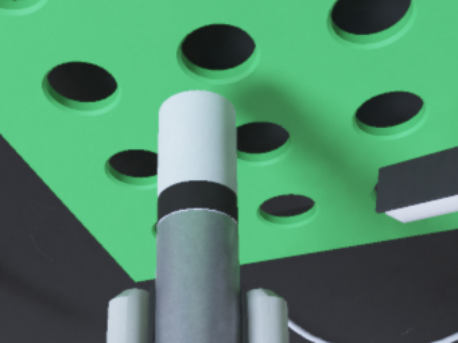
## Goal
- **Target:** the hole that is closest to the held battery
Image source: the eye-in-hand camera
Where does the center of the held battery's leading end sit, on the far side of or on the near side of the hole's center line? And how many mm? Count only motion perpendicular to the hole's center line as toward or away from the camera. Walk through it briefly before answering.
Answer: Tip at [197, 113], hole at [218, 55]
Gap along the axis ≈ 14.5 mm
Pushed straight in, it lands at [197, 54]
Its miss has a component of 1.5 px to the near side
Scale that way ≈ 3.75 px/mm
Offset = 1.5 / 3.75 = 0.4 mm
Final answer: Near side, 0.4 mm
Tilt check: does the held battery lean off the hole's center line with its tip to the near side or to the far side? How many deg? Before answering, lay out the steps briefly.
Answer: Tip at [197, 113]
30 mm back along its center line: [197, 257]
If it were straight, that would be at [197, 253]
The difference has a component of 4.8 px to the far side
At about 2.89 px/mm, that's 4.8 / 2.89 = 1.7 mm
Its back end leans asin(1.7 / 30) = 3° that way, so its tip points to the near side
Final answer: Near side, 3°
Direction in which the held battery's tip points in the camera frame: [0.00, -0.93, 0.38]
